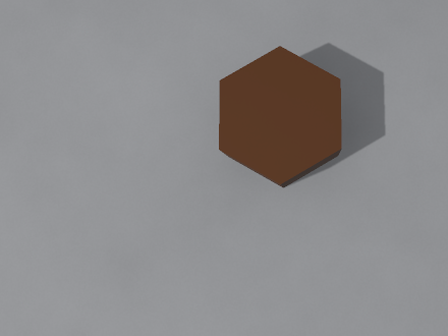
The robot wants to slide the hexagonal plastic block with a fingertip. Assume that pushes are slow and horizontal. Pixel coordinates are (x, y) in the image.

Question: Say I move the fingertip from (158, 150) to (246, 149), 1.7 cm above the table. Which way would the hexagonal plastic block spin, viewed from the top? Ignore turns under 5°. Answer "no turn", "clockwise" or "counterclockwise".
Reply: counterclockwise
